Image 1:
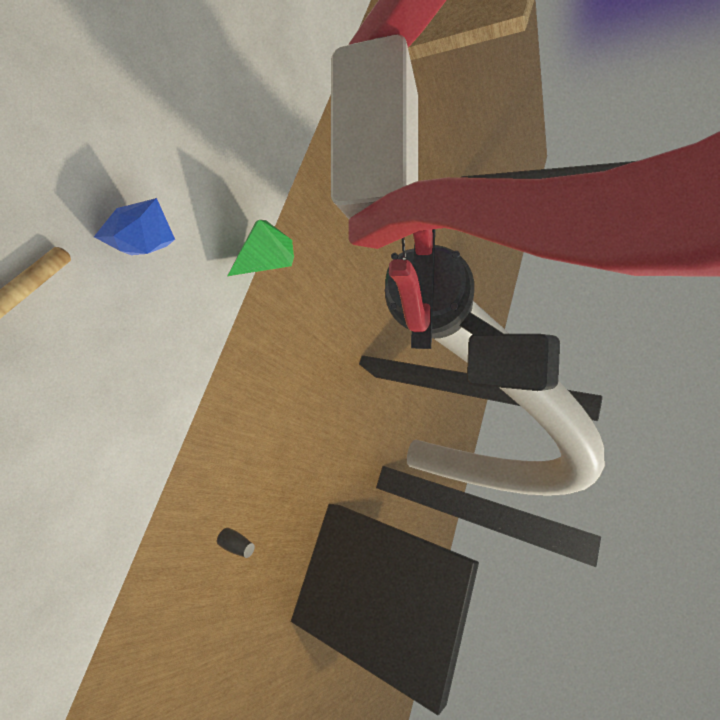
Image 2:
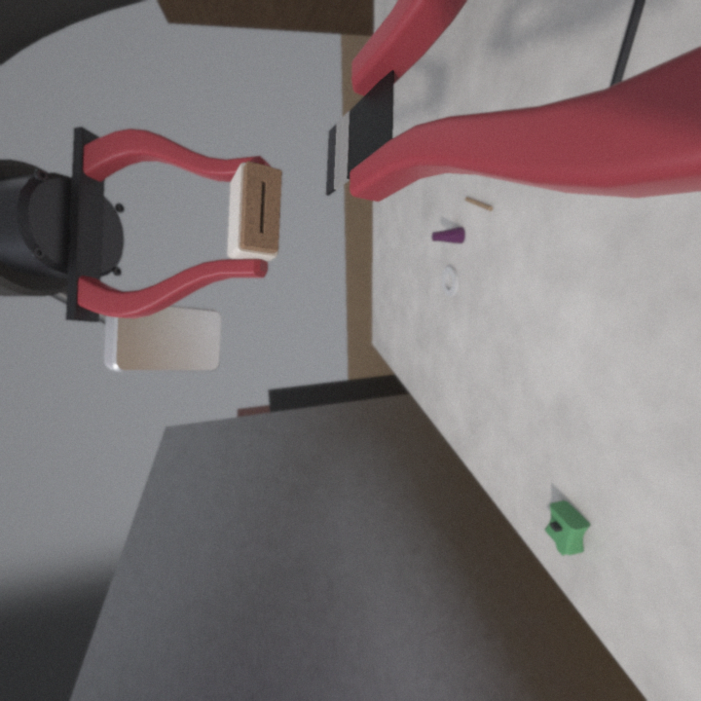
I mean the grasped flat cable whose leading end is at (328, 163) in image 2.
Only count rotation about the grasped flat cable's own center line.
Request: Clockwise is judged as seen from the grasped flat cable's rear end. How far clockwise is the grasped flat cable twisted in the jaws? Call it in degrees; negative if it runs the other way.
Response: 6

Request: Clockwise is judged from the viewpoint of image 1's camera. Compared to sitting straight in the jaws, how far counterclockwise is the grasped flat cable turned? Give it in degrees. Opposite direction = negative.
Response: 6

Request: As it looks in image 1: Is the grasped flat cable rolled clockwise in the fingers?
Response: No
